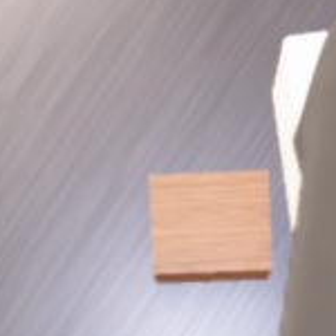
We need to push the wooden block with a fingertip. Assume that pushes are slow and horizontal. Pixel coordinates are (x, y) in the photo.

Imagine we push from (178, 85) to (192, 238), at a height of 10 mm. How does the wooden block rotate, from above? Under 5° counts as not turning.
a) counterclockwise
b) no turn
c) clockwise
a

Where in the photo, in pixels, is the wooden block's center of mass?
(210, 228)

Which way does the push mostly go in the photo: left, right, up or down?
down
